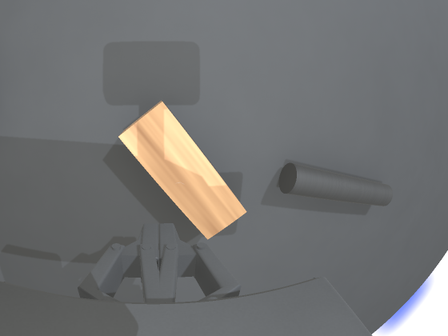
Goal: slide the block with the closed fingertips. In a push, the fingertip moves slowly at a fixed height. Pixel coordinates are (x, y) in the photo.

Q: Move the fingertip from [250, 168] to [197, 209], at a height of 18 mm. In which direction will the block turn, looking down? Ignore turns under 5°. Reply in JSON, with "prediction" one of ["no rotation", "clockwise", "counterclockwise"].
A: {"prediction": "clockwise"}
